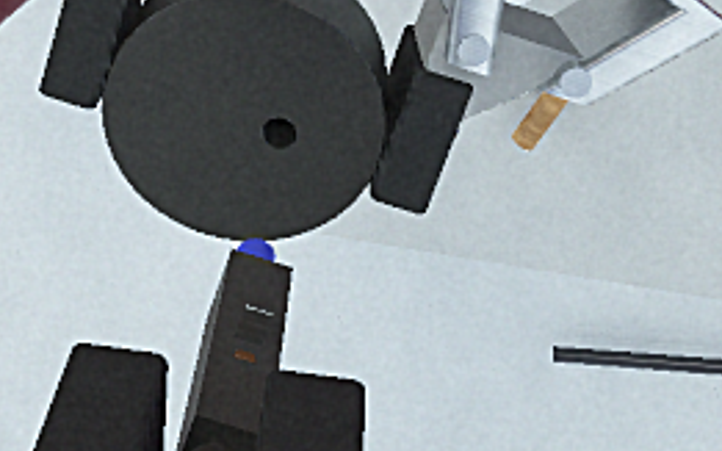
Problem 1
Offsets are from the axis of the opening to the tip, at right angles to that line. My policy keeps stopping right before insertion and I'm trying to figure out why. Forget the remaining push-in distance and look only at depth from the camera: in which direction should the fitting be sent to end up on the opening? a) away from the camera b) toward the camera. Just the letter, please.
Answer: a
